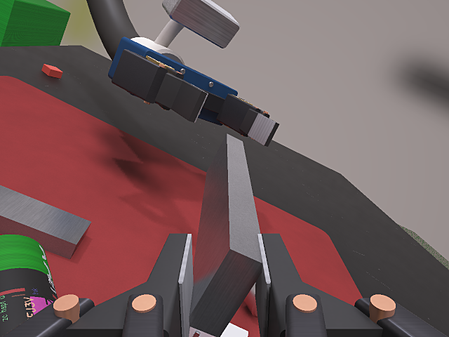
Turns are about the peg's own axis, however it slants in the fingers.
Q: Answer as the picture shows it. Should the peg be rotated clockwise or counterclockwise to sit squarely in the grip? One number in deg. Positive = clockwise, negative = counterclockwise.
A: -27

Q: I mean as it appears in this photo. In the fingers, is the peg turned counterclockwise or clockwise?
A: Clockwise

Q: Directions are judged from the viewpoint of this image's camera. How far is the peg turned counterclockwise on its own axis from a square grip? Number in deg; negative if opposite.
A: -27
